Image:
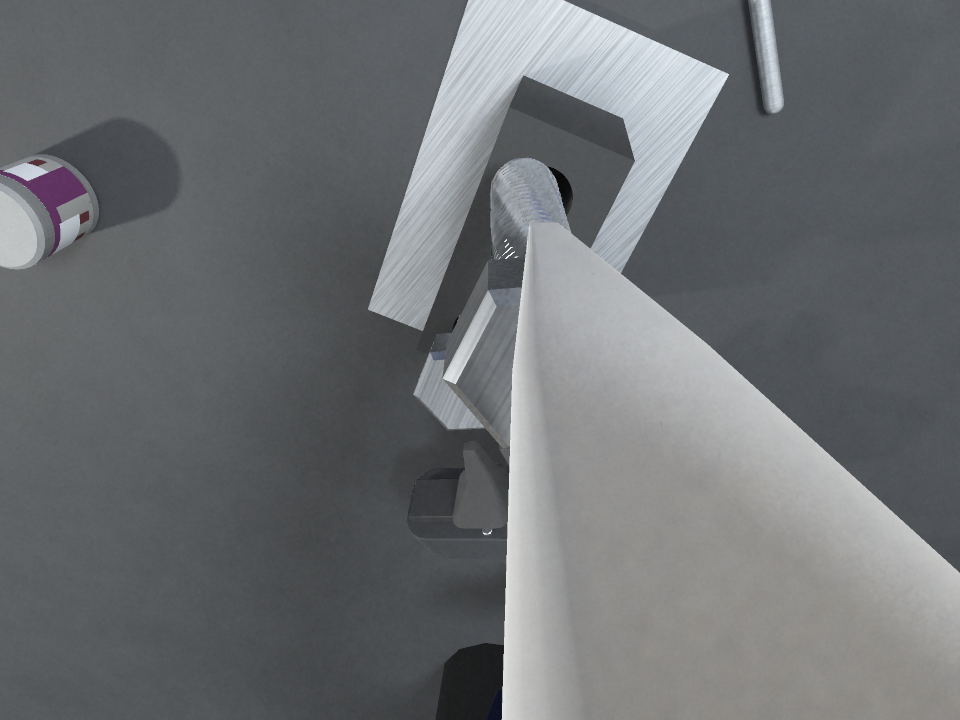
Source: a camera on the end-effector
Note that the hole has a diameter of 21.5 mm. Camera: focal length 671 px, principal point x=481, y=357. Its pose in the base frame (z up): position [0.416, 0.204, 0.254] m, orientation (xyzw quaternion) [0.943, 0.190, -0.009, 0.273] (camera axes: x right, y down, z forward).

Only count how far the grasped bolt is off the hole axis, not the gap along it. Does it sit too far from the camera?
No.
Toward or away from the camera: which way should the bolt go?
Away from the camera
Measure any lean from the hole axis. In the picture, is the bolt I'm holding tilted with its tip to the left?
Yes
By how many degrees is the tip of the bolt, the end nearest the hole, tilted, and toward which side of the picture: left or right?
6° to the left
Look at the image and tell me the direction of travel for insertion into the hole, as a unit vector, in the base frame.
[0.00, 0.00, -1.00]
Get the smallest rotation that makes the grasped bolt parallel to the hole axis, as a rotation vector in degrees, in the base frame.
[3, -6, 0]
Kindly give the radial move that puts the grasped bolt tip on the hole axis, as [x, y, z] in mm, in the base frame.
[7.5, -7.6, 0.0]
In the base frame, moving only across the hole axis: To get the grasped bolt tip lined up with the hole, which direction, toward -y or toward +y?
-y
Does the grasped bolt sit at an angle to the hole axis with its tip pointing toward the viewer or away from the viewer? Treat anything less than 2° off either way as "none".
none
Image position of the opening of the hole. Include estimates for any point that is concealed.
x=540, y=197
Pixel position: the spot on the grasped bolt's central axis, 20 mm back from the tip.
x=526, y=211
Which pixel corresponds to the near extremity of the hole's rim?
x=546, y=166
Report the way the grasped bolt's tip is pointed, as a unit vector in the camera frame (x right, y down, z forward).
[0.01, -0.51, 0.86]
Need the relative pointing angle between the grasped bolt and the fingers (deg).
3
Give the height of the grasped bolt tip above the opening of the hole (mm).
24
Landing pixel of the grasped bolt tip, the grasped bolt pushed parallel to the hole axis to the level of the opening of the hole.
x=528, y=168
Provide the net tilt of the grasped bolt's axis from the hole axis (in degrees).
6
